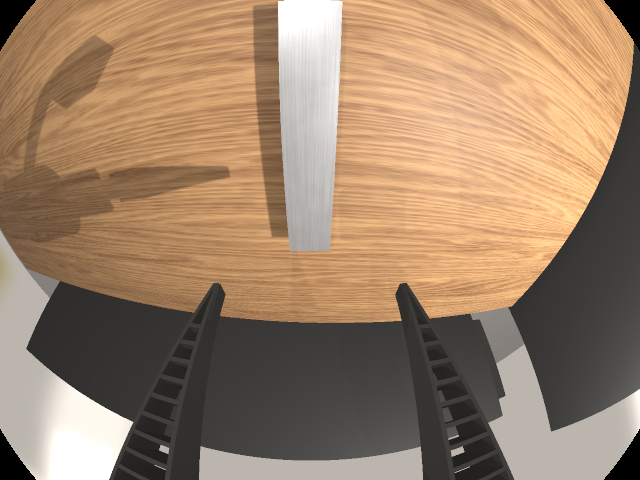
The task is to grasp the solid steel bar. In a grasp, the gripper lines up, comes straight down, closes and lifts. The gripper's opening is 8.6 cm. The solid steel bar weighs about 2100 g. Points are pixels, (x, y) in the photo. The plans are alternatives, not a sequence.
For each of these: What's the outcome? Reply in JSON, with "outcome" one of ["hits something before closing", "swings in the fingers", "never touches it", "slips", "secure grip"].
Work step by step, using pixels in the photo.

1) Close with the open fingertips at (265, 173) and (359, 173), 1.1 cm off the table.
Way in: clear.
The fingers overlap it by 1.6 cm from their tips.
Width at the pads: 4.1 cm
Once gripped, the pads press on it head-on.
Weight: about 2100 g
Center of mass: (309, 140), 3.1 cm horizontally from the middle of where it's gripped
That's more twist than the pads can resist.
Answer: {"outcome": "swings in the fingers"}

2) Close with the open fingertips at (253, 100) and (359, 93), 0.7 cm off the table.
Way in: clear.
The fingers overlap it by 2.1 cm from their tips.
Width at the pads: 4.2 cm
Once gripped, the pads press on it head-on.
Weight: about 2100 g
Center of mass: (309, 140), 3.9 cm horizontally from the middle of where it's gripped
That's more twist than the pads can resist.
Answer: {"outcome": "swings in the fingers"}
